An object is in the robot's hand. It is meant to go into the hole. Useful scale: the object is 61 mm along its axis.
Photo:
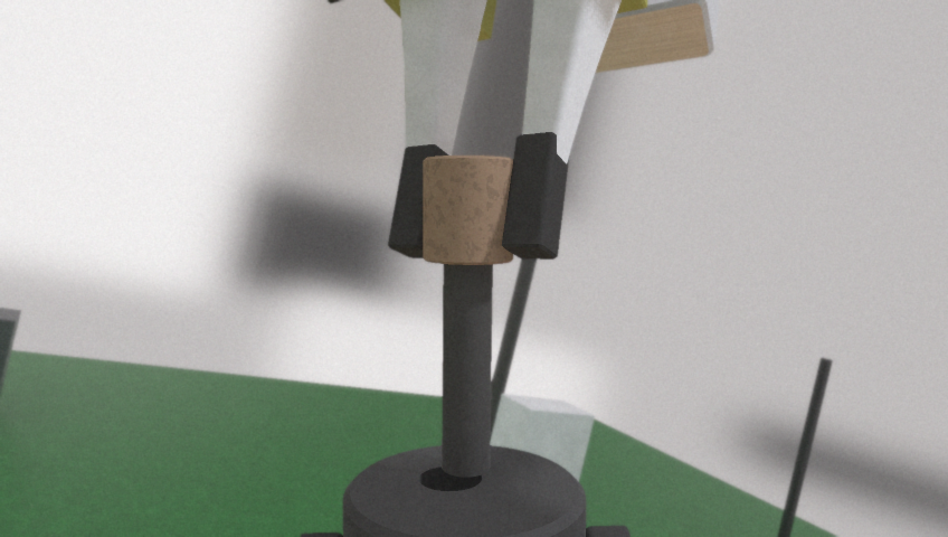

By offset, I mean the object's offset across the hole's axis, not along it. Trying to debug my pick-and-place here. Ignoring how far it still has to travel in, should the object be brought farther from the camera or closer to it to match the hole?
Closer
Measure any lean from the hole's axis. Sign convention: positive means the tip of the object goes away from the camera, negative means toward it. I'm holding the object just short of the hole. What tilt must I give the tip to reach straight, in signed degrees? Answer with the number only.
-2
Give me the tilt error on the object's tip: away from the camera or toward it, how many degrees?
Away from the camera, 2°
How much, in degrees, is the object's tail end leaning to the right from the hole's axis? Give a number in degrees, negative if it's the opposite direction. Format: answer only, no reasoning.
1
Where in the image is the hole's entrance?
(450, 478)
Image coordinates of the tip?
(465, 466)
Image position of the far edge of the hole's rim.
(450, 466)
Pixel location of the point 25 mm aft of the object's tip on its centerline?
(467, 343)
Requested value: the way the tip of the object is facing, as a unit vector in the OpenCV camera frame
[-0.01, 1.00, 0.10]
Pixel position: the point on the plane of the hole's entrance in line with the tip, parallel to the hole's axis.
(465, 468)
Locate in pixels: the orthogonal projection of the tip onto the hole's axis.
(450, 476)
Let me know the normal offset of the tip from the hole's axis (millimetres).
5.6
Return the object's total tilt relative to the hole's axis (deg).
2
